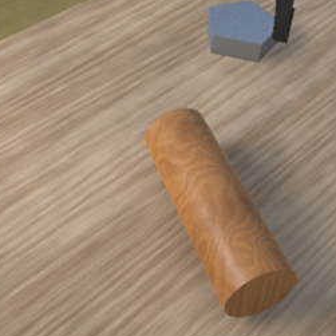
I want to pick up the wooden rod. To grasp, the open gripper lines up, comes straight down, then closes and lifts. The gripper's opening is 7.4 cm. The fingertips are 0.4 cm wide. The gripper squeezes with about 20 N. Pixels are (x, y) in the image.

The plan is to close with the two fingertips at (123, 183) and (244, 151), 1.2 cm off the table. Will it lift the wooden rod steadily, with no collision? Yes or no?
Yes
